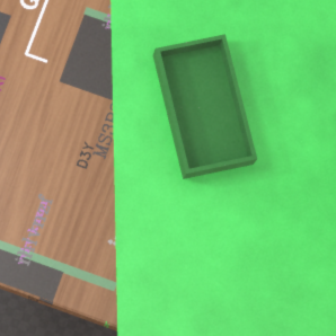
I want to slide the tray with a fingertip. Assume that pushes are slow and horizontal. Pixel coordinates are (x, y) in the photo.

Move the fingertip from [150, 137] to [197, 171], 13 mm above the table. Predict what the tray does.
It slides, and turns counterclockwise by about 20° (seen from above).
